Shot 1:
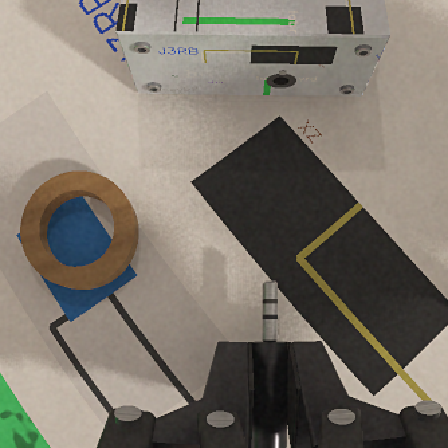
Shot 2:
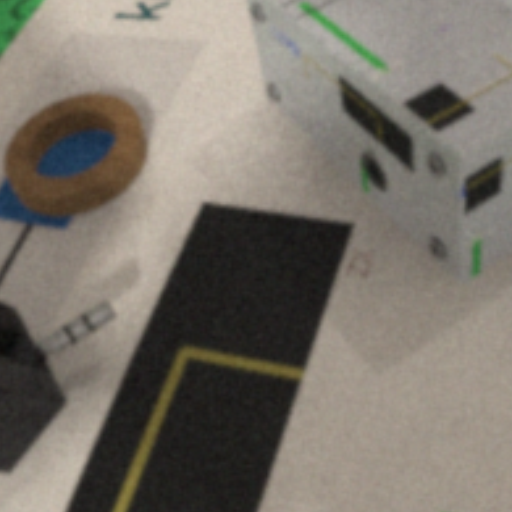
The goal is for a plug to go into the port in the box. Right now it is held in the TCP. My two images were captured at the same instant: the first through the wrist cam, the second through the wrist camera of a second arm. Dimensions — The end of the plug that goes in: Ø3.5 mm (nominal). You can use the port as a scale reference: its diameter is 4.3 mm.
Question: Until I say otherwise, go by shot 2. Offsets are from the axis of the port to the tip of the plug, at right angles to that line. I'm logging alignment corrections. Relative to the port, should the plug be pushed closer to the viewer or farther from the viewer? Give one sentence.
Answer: It should be pushed closer to the viewer.

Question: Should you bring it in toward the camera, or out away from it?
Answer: In toward the camera

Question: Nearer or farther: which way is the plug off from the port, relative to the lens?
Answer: Farther

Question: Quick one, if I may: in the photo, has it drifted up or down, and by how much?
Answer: Up, 3 mm

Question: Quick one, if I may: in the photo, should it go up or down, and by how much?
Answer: Down, 3 mm
